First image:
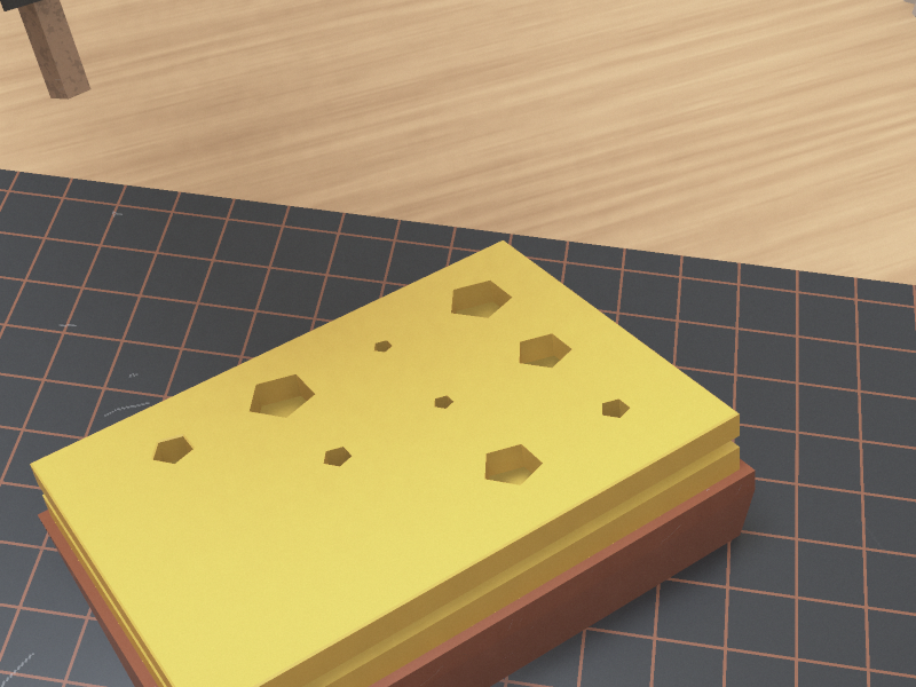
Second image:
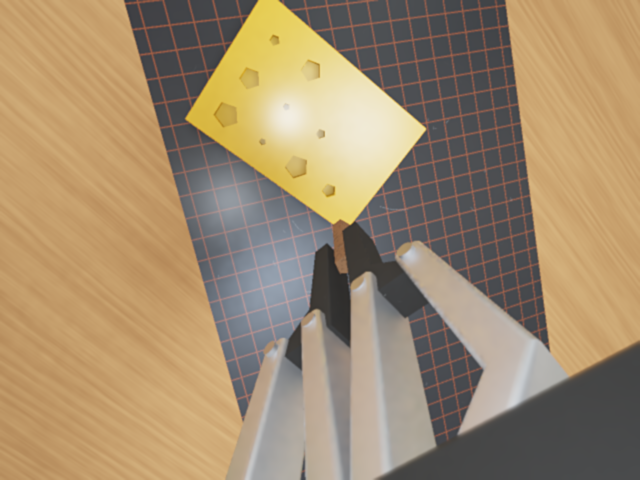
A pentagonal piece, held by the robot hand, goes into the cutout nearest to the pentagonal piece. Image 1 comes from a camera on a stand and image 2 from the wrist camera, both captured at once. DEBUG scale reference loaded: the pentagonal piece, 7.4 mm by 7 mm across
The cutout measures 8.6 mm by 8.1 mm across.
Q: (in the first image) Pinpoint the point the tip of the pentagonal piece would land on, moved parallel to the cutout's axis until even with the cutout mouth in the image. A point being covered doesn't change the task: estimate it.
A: (180, 437)

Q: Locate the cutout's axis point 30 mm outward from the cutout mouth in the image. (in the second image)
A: (334, 200)

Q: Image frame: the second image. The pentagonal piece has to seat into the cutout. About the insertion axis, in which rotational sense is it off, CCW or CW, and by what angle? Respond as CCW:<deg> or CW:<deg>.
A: CW:11

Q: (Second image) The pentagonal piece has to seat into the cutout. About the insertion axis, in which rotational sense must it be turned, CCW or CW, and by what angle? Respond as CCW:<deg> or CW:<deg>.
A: CCW:11

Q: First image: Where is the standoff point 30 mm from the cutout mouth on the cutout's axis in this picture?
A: (135, 336)

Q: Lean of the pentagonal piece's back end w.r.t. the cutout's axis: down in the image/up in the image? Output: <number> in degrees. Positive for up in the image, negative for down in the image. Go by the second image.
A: -7

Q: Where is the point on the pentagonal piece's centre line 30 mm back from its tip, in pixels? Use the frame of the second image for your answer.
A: (345, 259)

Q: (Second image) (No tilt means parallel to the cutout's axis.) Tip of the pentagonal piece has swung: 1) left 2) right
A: 2

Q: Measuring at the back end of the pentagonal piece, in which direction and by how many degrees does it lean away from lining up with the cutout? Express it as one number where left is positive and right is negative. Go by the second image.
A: +5°

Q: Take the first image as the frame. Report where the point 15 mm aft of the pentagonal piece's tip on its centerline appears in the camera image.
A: (43, 10)

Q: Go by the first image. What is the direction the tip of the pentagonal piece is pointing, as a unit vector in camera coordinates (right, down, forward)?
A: [0.20, 0.84, 0.50]

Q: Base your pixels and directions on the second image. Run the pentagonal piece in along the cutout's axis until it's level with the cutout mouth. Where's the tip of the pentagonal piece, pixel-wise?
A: (323, 190)

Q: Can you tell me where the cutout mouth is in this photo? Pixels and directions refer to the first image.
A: (172, 449)

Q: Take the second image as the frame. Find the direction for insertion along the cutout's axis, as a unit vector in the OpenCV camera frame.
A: [-0.08, -0.32, 0.94]

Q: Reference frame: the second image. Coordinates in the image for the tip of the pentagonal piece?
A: (340, 226)

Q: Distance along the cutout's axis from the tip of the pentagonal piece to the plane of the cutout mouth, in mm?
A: 82.3 mm

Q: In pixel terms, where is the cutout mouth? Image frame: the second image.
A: (329, 190)

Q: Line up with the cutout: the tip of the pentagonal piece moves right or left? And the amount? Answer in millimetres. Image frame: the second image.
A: right, 3.8 mm

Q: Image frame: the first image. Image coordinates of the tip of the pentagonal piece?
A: (72, 91)
